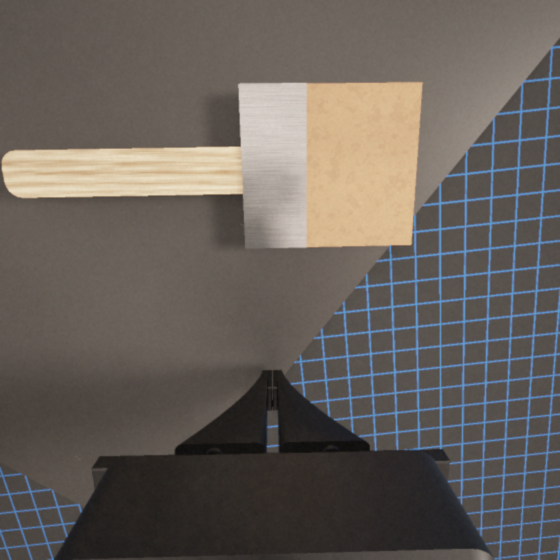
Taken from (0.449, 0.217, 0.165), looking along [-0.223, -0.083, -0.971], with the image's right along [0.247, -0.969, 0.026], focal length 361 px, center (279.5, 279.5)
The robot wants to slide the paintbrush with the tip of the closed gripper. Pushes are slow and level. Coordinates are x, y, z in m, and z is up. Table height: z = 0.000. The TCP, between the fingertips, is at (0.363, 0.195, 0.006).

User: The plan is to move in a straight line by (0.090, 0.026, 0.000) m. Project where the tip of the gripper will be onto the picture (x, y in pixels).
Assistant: (264, 179)

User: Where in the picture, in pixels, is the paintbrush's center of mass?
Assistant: (262, 171)

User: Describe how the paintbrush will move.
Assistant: It slides along with almost no turn.

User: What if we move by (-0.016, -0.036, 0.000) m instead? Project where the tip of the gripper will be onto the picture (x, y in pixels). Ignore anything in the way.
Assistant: (333, 424)
